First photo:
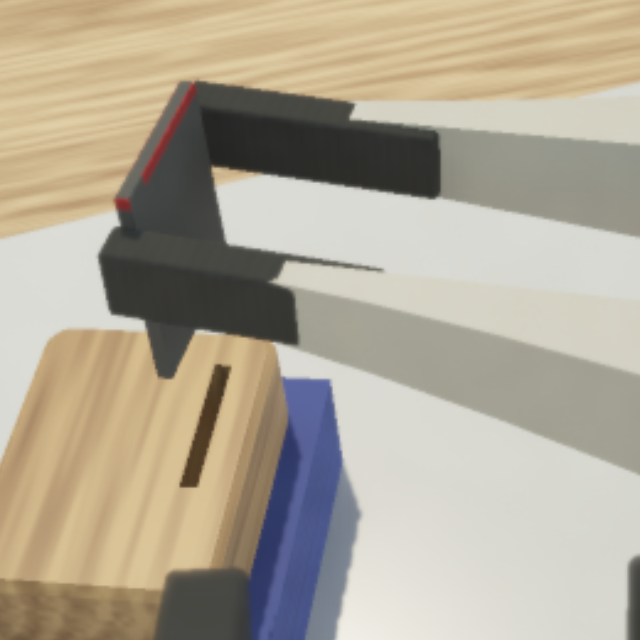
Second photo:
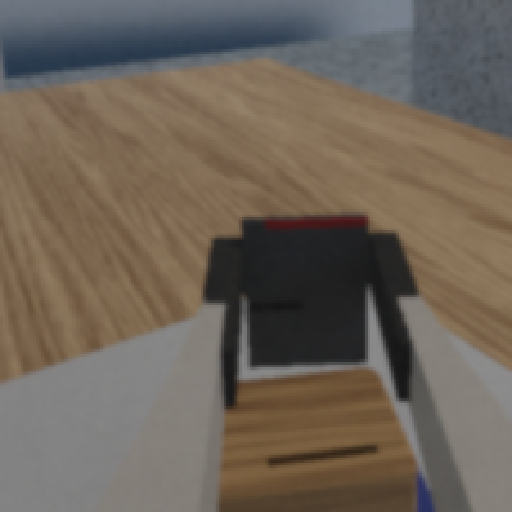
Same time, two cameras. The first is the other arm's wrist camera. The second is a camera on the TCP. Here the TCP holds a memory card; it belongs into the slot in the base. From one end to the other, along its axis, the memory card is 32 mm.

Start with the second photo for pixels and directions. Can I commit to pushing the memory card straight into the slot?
No. Turn the memory card 6.7° counterclockwise, as seen from its top. Shift the memory card 3 mm right and 4 mm away from the camera. Then guide it straight in.
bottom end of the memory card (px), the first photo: [195, 317]
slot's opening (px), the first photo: [206, 424]
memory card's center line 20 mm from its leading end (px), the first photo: [171, 209]
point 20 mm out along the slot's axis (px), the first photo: [185, 330]
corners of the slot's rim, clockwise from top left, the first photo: [215, 364], [232, 365], [197, 487], [179, 486]
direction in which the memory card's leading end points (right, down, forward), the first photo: [0.09, 0.71, 0.69]
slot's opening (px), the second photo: [323, 455]
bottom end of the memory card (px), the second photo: [308, 363]
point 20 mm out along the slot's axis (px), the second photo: [321, 376]
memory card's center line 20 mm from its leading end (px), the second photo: [305, 274]
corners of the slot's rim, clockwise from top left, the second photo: [266, 457], [376, 443], [379, 452], [267, 466]
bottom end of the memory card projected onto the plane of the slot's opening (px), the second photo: [310, 467]
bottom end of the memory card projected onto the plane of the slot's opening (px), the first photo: [222, 441]
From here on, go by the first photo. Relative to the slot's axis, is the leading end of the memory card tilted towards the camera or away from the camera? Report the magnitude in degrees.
0.0°
